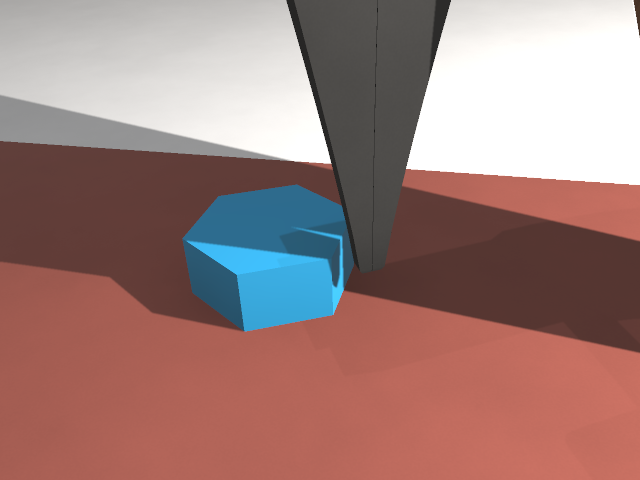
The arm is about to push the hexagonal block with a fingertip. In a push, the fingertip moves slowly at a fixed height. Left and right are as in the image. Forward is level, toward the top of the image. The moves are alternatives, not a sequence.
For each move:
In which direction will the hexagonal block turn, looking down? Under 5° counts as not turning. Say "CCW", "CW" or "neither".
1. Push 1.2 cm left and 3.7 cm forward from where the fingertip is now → CCW
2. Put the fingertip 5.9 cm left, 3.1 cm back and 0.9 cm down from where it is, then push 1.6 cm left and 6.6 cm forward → CW
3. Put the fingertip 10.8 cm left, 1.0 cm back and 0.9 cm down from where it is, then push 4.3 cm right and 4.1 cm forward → CW
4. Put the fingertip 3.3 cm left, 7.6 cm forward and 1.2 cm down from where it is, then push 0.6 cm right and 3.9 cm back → CW
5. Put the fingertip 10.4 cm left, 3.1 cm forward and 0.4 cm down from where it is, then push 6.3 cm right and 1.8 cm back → CCW
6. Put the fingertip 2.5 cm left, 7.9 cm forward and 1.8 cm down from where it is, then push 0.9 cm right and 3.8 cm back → CW
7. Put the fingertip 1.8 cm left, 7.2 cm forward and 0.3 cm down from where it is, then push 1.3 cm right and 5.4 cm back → CW
